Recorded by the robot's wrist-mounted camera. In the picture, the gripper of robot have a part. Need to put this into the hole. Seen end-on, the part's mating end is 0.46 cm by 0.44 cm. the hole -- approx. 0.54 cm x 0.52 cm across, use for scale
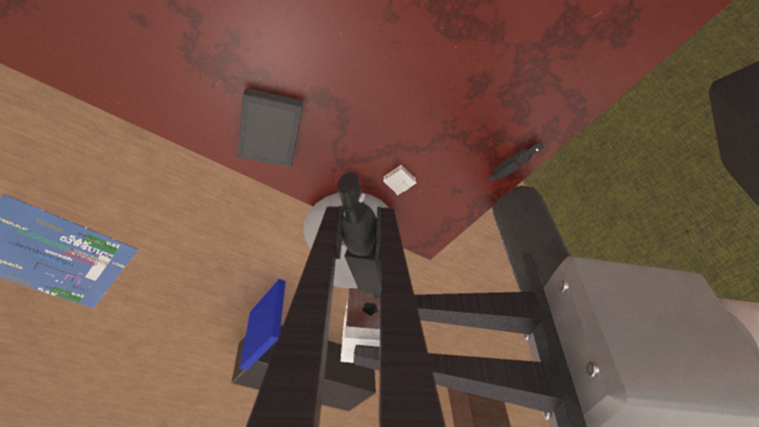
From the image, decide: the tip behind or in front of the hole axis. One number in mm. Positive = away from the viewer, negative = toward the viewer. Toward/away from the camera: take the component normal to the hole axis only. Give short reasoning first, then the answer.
Tip at [376, 293], hole at [370, 308]
Gap along the axis ≈ 10.4 mm
Pushed straight in, it lands at [372, 311]
Its miss has a component of 2.4 px toward the viewer
Scale that way ≈ 2.43 px/mm
Offset = 2.4 / 2.43 = 1.0 mm
So: -1.0
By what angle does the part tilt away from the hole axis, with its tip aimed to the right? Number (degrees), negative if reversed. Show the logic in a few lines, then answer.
Tip at [376, 293]
50 mm back along its center line: [349, 187]
If it were straight, that would be at [402, 175]
The difference has a component of 48.6 px to the left
At about 4.01 px/mm, that's 48.6 / 4.01 = 12.1 mm
Its back end leans asin(12.1 / 50) = 14° that way, so its tip points to the right
So: 14
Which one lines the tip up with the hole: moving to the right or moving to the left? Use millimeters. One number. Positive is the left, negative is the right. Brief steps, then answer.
Tip at [376, 293], hole at [370, 308]
Gap along the axis ≈ 10.4 mm
Pushed straight in, it lands at [372, 311]
Its miss has a component of 2.8 px to the right
Scale that way ≈ 2.9 px/mm
Offset = 2.8 / 2.9 = 1.0 mm
So: 1.0
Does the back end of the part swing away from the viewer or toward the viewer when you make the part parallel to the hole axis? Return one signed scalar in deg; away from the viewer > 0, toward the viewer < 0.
8
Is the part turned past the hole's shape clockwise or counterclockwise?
clockwise
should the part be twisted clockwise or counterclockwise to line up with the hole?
counterclockwise
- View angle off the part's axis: 32 degrees
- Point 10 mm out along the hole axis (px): [373, 291]
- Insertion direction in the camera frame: [-0.13, 0.72, 0.68]
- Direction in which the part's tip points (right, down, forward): [0.13, 0.65, 0.75]
